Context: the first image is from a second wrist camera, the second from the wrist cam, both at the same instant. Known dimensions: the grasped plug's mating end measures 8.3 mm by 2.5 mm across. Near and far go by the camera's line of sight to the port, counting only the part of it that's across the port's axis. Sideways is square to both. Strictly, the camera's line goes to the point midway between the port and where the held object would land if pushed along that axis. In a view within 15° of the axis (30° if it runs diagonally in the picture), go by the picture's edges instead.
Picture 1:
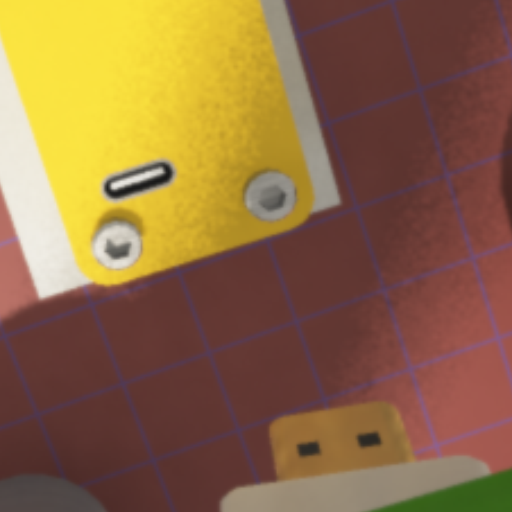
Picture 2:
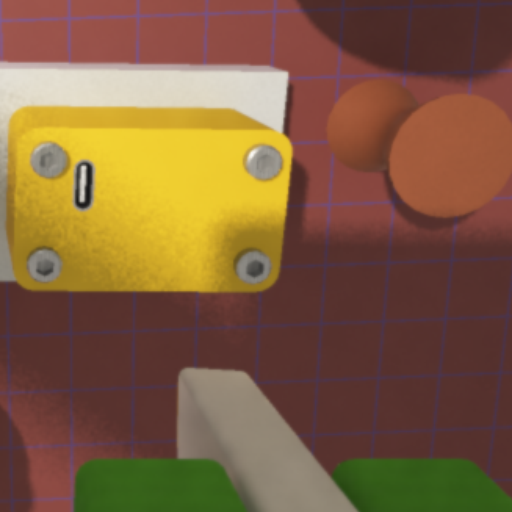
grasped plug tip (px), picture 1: [332, 421]
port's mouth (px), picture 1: [138, 180]
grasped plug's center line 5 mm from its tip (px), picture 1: [348, 481]
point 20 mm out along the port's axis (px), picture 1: [170, 246]
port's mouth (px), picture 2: [83, 185]
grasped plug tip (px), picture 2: [189, 414]
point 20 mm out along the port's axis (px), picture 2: [110, 231]
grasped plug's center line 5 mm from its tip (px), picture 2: [204, 442]
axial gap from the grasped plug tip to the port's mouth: 52.5 mm
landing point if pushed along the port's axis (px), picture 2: [83, 209]
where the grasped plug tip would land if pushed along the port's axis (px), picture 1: [173, 167]
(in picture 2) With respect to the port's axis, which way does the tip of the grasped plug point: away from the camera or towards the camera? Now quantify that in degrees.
away, 13°
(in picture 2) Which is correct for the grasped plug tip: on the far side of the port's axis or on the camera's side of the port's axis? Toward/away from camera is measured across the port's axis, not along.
far side
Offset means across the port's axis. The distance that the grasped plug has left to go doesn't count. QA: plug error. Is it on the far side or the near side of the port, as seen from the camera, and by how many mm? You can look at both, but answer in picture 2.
Far side, 4.0 mm
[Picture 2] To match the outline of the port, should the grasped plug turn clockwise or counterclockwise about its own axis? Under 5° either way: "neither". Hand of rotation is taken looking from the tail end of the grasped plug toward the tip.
neither
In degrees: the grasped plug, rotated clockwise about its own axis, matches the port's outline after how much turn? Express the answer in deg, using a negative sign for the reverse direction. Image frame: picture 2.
0
